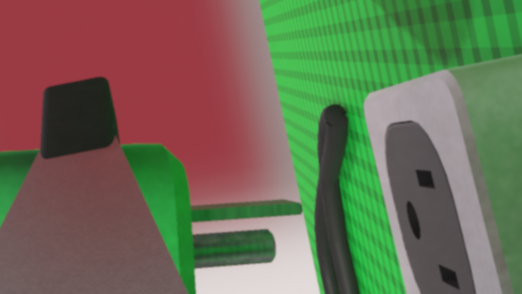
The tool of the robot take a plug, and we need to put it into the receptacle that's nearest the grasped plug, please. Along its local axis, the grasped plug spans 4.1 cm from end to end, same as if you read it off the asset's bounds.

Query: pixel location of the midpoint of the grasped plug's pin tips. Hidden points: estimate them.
[285, 251]
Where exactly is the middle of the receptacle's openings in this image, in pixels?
[425, 223]
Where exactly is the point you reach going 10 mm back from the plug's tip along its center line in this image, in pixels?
[213, 256]
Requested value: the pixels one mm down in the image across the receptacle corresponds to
7.6
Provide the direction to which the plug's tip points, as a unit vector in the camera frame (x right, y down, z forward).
[0.99, -0.04, 0.13]
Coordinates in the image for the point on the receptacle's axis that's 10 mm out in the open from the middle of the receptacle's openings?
[352, 237]
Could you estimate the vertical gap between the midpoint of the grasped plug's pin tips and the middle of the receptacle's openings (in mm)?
19
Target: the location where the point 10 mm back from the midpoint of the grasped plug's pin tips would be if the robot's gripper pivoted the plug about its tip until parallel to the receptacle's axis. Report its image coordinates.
[212, 264]
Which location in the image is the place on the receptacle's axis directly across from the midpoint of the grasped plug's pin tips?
[284, 250]
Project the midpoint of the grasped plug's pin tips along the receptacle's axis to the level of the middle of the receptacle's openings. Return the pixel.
[428, 224]
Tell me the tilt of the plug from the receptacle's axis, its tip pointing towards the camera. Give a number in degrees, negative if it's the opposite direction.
-13
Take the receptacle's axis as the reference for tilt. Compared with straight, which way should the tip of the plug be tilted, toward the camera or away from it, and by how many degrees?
Toward the camera, 13°
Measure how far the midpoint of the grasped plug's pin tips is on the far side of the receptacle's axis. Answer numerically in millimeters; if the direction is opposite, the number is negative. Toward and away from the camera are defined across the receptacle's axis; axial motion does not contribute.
-2
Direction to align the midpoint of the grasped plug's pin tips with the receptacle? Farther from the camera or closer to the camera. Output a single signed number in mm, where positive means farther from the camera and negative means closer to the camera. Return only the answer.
2
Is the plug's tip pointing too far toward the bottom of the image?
Yes
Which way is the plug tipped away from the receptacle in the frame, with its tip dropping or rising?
dropping
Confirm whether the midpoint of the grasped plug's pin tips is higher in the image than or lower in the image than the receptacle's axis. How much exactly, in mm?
0 mm
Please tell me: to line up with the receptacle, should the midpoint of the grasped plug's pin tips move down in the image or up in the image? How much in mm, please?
0 mm
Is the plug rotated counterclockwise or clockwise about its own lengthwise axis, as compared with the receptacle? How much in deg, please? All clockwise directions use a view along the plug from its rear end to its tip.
2 degrees clockwise
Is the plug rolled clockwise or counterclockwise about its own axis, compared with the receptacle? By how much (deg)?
2 degrees clockwise
